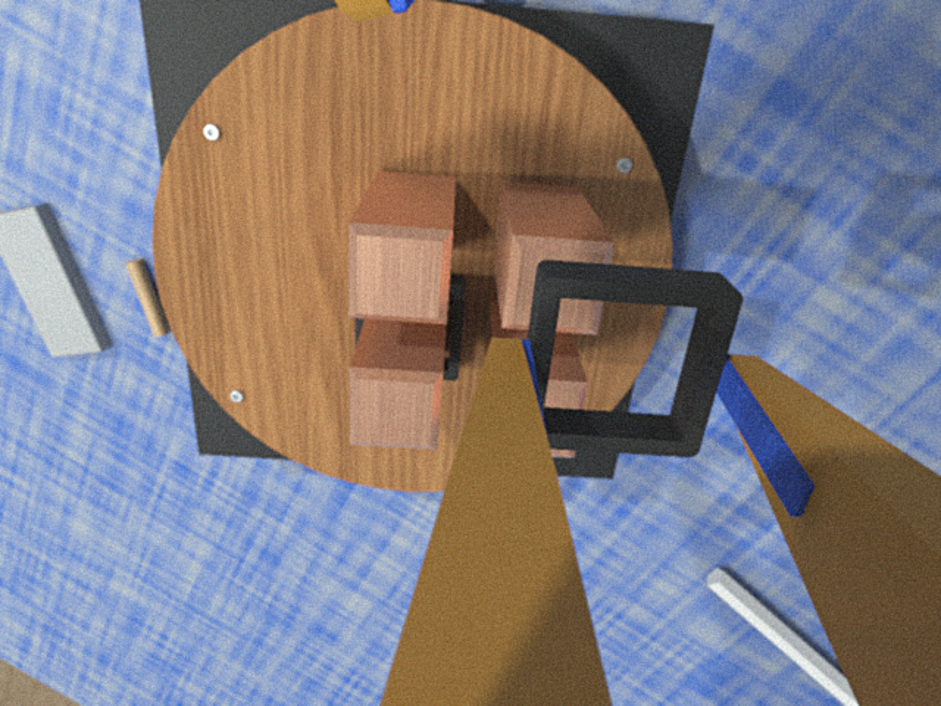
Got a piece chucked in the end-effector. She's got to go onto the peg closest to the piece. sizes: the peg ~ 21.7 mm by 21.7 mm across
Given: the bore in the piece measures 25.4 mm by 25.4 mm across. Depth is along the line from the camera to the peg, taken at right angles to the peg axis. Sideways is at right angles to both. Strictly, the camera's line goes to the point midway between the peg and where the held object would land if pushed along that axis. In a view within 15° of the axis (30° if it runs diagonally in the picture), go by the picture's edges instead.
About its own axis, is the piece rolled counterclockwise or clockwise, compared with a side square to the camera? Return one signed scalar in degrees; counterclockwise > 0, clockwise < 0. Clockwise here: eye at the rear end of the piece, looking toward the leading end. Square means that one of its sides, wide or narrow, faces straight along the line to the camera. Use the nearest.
-31
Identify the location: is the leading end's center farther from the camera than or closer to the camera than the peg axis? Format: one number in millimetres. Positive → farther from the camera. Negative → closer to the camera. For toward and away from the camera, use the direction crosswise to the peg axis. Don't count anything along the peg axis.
3.2
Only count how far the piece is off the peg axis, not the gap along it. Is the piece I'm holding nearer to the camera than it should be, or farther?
It's farther than it should be.
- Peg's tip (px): (557, 289)
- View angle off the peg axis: 23 degrees
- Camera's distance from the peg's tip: 14.4 cm
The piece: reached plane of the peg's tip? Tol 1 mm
No
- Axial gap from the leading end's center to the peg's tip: 27.8 mm
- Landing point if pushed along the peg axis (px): (588, 291)
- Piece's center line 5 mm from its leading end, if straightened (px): (621, 363)
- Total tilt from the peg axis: 0 degrees
